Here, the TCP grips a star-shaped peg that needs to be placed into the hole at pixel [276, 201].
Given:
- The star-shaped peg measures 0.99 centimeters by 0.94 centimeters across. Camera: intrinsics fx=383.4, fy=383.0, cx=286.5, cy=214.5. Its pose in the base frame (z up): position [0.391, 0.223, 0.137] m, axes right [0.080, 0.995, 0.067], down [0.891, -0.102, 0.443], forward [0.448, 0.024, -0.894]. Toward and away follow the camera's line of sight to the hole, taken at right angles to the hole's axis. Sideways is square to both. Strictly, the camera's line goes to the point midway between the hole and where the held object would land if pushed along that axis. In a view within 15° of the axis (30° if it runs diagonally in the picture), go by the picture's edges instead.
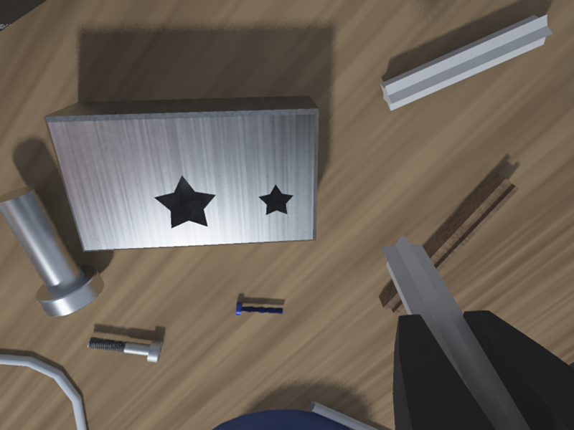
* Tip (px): (400, 251)
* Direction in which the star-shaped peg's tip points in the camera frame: [-0.07, -0.53, 0.84]
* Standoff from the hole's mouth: 34.7 mm
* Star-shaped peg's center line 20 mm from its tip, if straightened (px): (434, 305)
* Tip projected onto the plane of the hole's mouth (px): (365, 195)
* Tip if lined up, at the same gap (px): (282, 260)

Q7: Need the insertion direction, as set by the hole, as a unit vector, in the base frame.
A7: [0.00, 0.00, -1.00]

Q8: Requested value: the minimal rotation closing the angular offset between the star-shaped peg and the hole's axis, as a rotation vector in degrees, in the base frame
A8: [0, -6, 0]

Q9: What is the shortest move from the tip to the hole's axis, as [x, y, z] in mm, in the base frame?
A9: [-0.9, -28.9, 0.0]

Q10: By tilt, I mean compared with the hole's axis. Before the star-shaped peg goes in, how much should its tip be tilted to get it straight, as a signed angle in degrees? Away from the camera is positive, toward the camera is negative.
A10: +5.6°

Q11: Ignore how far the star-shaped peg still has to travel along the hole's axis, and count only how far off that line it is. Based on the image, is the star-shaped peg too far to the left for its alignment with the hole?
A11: No

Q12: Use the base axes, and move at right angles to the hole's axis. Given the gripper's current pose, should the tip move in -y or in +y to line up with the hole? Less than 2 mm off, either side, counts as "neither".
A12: -y

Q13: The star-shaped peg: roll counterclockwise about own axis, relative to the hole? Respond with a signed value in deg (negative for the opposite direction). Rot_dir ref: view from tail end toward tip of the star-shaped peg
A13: 0.4
